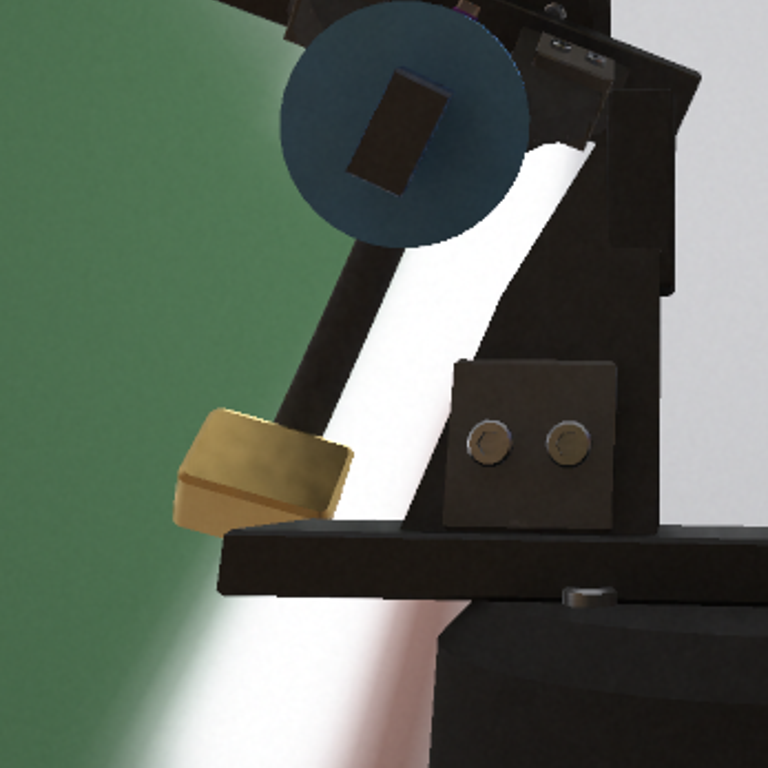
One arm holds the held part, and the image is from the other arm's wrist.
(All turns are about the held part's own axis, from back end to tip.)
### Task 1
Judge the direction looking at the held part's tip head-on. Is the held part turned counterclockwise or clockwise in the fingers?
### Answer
clockwise
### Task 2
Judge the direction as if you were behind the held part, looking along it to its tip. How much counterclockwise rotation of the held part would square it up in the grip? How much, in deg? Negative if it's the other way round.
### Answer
-5
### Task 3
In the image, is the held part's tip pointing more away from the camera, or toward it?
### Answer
toward
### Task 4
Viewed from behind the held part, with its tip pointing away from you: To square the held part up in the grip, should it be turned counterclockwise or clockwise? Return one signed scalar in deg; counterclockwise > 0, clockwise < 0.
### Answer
-5
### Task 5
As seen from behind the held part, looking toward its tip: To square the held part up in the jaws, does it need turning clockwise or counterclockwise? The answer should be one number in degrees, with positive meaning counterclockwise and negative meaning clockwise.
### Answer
-5
